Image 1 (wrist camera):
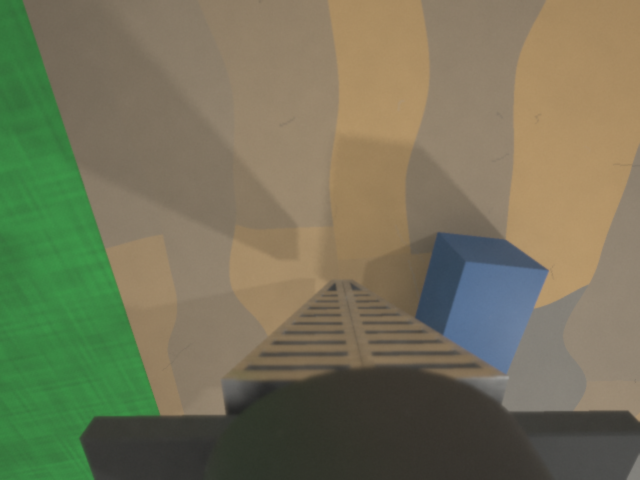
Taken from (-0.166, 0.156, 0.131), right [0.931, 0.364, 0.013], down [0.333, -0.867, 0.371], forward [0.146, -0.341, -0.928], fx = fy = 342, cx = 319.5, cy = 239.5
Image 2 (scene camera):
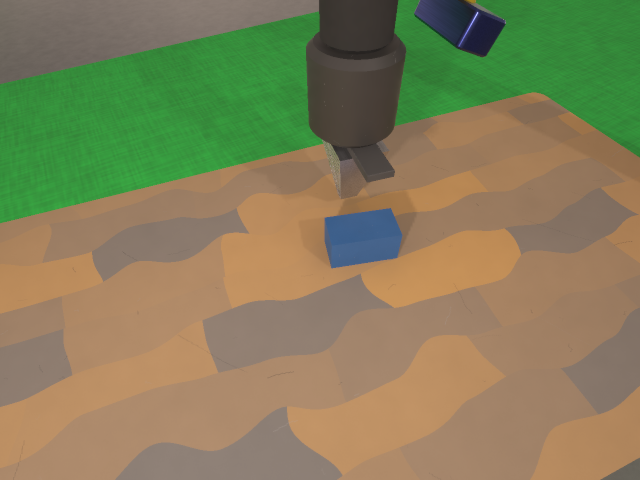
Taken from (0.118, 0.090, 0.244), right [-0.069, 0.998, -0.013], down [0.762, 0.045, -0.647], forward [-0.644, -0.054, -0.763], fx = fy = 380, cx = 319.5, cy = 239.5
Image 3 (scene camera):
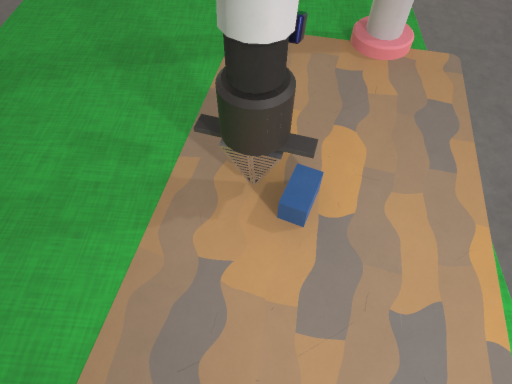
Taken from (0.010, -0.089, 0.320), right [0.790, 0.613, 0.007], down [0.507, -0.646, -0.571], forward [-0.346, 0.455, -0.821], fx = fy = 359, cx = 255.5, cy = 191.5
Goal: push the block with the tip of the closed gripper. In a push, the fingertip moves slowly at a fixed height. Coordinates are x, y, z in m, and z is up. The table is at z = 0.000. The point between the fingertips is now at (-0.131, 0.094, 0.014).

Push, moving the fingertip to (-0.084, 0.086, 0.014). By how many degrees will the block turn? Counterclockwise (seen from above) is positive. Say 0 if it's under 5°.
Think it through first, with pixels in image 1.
The push goes from (341, 296) to (435, 344).
In image 1, it goes mostly right.
The center of mass is at (467, 310).
The push's line passes below the center of mass.
Pushing right, below the center of mass, turns it counterclockwise.
Answer: 29
